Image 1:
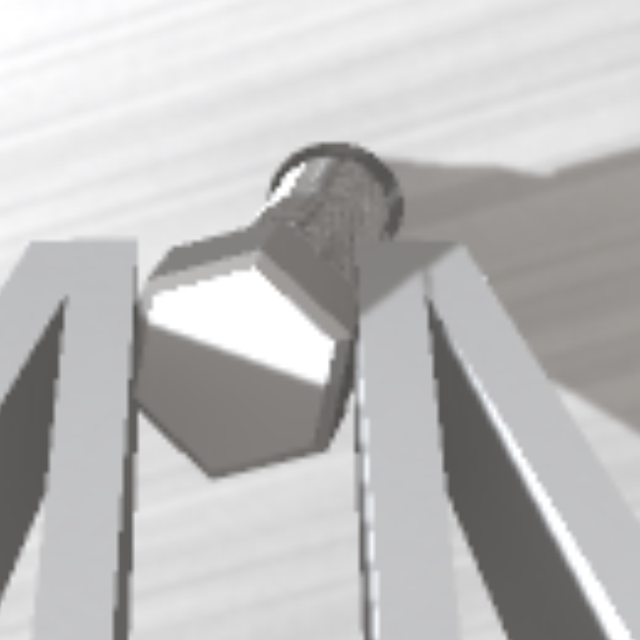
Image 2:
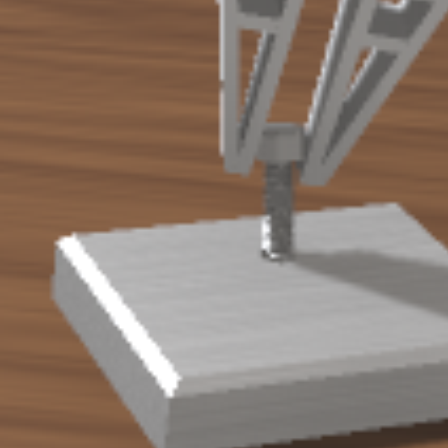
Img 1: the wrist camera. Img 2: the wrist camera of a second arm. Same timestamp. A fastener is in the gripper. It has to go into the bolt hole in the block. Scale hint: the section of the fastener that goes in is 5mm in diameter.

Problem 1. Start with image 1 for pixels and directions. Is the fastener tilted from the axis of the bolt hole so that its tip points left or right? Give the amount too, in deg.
right, 7°
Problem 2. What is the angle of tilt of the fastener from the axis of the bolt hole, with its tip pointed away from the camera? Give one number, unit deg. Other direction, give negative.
8
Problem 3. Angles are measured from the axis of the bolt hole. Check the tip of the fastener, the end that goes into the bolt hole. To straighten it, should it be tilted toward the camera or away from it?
Toward the camera
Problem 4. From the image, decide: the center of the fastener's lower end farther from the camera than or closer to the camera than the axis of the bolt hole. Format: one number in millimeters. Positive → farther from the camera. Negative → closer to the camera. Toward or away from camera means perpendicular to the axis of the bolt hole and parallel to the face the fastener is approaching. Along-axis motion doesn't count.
0.0
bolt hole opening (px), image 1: (335, 204)
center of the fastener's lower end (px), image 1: (333, 210)
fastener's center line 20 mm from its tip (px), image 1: (239, 360)
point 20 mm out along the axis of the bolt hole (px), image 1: (296, 437)
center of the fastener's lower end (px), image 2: (278, 251)
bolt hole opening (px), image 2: (278, 254)
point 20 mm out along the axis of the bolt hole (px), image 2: (294, 144)
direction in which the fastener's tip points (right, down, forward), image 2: [0.04, 0.95, 0.31]
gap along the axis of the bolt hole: 0.6 mm
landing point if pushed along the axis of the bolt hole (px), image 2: (277, 254)
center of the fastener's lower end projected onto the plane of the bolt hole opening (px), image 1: (334, 204)
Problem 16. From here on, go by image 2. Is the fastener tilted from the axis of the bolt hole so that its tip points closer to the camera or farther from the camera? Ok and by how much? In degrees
closer, 8°
